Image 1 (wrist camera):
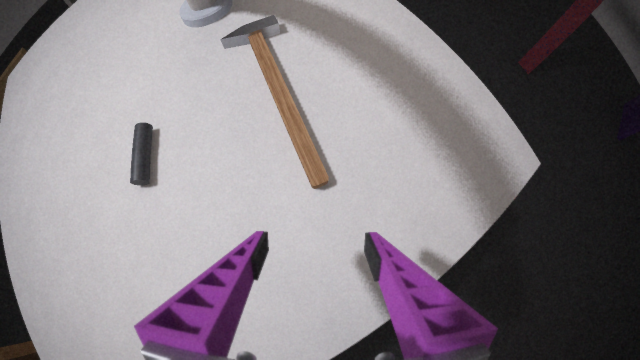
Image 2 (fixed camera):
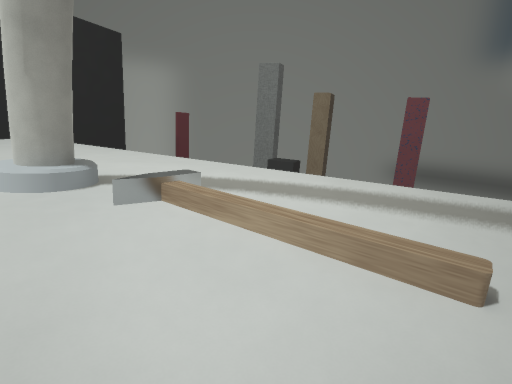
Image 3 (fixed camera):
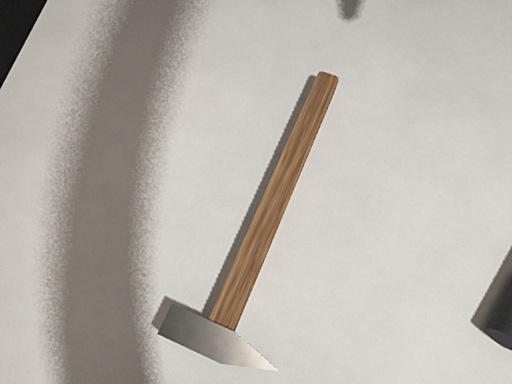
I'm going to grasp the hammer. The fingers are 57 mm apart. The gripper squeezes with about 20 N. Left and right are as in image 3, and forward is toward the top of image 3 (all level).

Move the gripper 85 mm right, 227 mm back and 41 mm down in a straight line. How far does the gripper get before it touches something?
All the way
